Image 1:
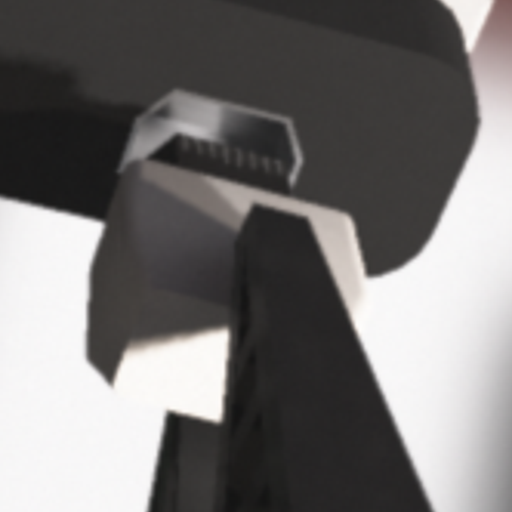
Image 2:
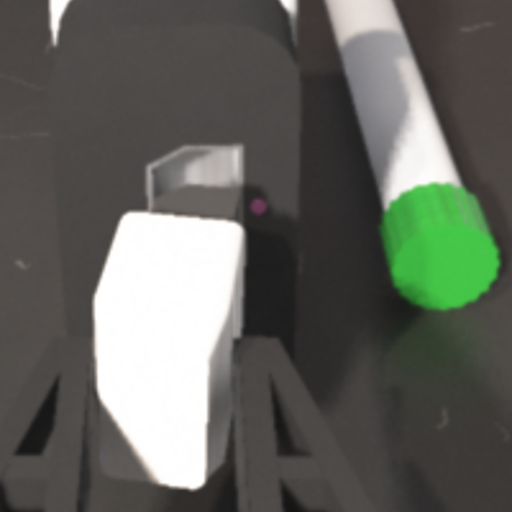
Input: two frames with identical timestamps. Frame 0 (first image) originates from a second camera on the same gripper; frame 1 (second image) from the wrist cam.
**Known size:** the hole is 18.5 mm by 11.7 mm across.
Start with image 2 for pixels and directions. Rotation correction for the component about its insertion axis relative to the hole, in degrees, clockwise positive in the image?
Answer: -2

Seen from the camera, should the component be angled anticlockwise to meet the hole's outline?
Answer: Yes

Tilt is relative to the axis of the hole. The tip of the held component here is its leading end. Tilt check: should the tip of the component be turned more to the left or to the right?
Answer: left

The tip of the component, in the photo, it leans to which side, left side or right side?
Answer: right
